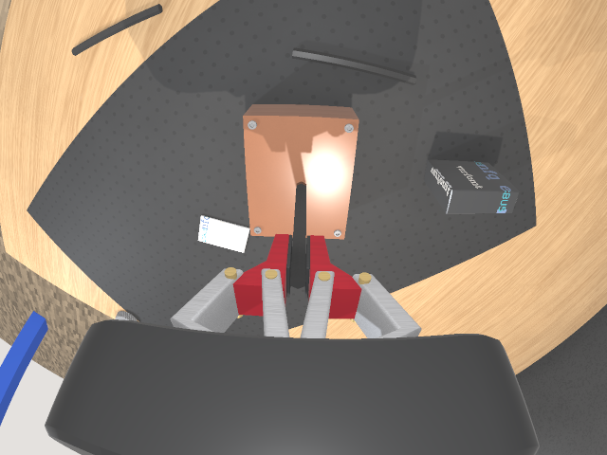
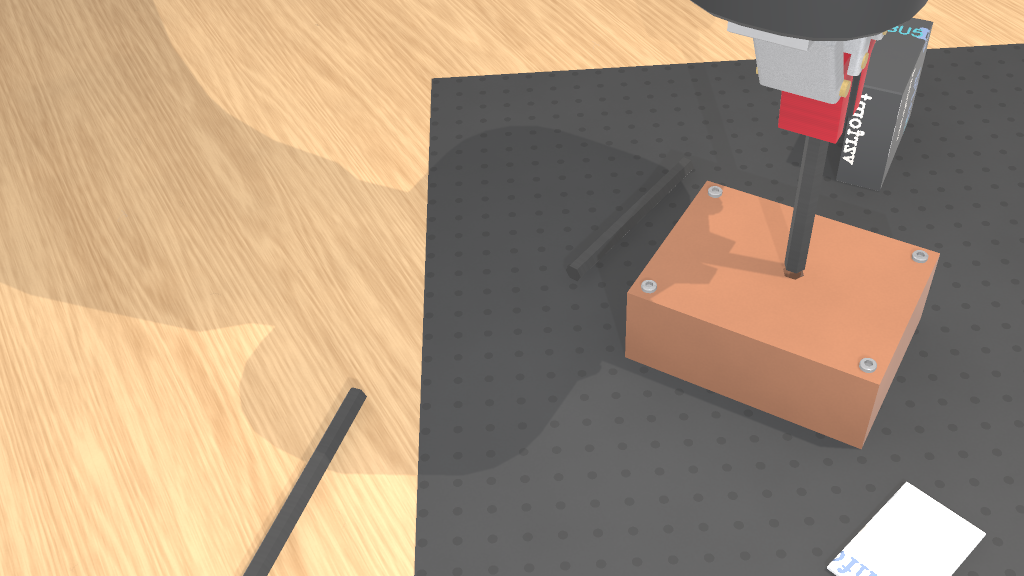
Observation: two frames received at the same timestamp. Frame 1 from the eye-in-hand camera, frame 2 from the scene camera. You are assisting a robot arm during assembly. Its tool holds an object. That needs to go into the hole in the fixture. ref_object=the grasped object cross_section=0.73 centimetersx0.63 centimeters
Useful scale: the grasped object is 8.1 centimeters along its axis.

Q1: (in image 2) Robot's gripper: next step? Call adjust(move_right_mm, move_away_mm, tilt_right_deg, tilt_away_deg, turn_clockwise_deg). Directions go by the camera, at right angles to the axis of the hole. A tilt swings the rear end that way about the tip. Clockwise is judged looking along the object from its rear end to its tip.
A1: adjust(0.0, 0.0, 0, 0, 0)
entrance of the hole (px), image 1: x=301, y=186
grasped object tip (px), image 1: x=301, y=188
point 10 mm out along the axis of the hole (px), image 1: x=300, y=194
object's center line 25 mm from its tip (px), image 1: x=300, y=209
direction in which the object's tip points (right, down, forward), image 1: [0.01, -0.58, 0.82]
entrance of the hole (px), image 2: x=793, y=272
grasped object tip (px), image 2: x=794, y=266
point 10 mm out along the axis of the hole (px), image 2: x=797, y=250
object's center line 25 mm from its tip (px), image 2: x=804, y=209
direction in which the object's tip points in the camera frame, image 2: [0.04, 0.71, 0.70]
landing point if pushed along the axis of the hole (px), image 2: x=793, y=272
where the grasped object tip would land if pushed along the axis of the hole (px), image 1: x=301, y=186
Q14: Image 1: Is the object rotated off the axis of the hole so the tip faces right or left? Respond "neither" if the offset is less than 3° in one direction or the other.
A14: neither
